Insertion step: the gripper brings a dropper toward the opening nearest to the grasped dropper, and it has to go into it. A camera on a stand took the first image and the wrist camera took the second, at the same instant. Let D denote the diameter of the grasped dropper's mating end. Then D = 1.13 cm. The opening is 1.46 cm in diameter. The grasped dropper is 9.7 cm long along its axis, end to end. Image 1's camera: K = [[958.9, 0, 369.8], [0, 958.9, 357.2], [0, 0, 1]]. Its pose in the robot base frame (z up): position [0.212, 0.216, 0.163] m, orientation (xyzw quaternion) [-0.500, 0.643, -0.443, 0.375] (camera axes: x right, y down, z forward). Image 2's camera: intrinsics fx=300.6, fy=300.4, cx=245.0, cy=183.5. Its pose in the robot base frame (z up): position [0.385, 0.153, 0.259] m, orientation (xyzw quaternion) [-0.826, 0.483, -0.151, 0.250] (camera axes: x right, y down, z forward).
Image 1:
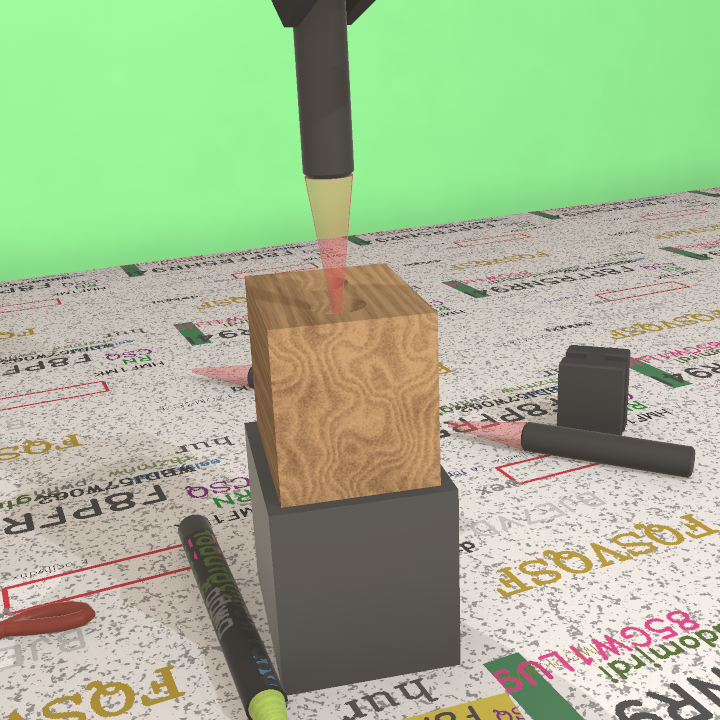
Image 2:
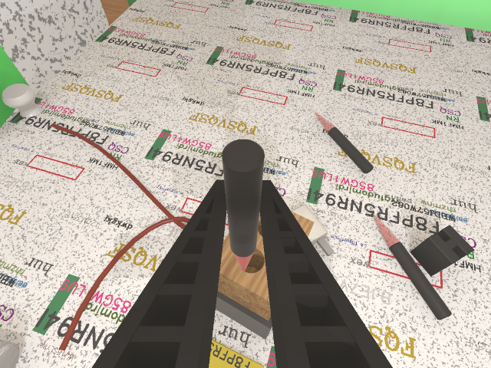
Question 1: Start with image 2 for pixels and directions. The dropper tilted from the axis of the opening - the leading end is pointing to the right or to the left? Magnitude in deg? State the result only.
0°

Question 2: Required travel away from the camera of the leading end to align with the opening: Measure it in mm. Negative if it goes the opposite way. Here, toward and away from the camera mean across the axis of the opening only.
5.3

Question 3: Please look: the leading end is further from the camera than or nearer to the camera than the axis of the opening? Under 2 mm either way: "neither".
nearer

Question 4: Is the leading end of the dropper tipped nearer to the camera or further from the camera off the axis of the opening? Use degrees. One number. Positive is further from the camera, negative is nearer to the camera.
0

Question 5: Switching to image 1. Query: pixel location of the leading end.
x=336, y=312

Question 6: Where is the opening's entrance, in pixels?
x=337, y=305

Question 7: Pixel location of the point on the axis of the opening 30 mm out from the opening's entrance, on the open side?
x=330, y=183

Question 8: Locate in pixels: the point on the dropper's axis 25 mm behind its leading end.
x=330, y=209

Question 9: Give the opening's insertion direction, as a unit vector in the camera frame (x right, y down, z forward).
[0.04, 0.94, 0.33]

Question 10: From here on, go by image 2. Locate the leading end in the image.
x=243, y=269

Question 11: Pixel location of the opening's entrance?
x=251, y=260

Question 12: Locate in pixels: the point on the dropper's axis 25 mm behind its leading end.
x=243, y=251

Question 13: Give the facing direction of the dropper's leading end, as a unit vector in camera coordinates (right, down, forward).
[-0.01, 0.56, 0.83]

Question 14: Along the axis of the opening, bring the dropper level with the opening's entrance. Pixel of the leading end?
x=243, y=269

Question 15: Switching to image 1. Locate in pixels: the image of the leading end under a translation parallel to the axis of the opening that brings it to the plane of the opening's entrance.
x=336, y=313

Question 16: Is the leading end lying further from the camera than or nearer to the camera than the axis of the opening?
nearer

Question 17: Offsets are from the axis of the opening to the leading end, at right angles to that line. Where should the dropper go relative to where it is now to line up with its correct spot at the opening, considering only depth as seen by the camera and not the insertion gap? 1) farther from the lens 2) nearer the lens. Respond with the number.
1
